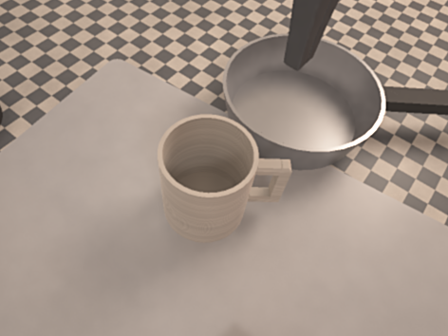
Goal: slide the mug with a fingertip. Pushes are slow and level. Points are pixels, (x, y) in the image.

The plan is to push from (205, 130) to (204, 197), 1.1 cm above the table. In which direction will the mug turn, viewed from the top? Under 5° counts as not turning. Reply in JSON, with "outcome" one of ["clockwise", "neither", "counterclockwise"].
{"outcome": "counterclockwise"}
